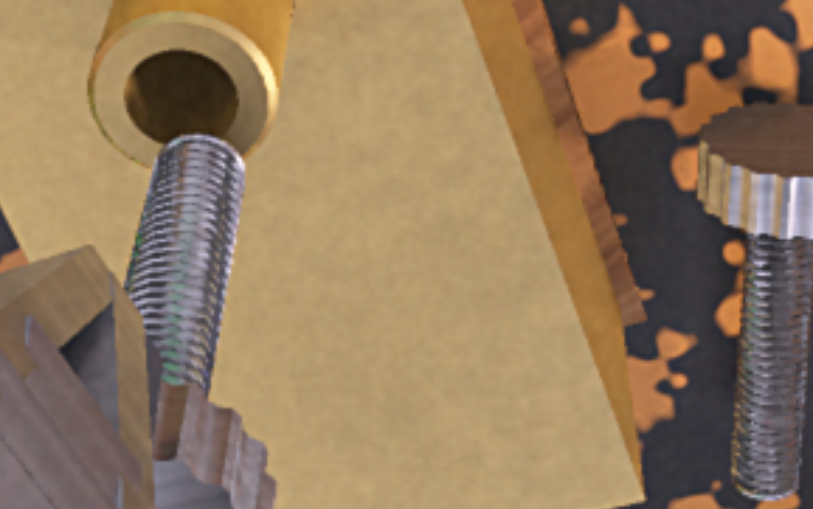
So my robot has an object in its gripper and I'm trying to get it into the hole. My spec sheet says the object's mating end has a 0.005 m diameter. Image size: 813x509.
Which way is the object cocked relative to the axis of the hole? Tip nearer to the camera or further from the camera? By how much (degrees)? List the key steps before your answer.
If it were straight, the object would be seen about 34° from end-on
It's seen about 34° from end-on
Its tail end leans 34 - 34 = 0°
=> 0 degrees
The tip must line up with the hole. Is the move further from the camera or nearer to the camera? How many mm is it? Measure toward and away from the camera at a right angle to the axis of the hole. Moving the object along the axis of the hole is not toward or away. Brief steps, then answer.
Tip at (200, 171), hole at (181, 99)
Gap along the axis ≈ 1.2 mm
Pushed straight in, it lands at (202, 159)
Its miss has a component of 53.6 px further from the camera
Scale that way ≈ 16.09 px/mm
Offset = 53.6 / 16.09 = 3.3 mm
=> 3.3 mm nearer
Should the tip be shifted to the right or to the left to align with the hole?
left
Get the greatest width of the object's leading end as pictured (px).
91
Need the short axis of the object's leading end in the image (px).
76
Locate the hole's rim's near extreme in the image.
(192, 51)
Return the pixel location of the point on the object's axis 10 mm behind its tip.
(175, 285)
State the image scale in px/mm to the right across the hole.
19.2
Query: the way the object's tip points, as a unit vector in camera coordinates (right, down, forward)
[0.05, -0.46, 0.89]
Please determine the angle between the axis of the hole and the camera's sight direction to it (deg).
32
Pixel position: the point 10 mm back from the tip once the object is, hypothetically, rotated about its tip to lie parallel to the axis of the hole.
(175, 285)
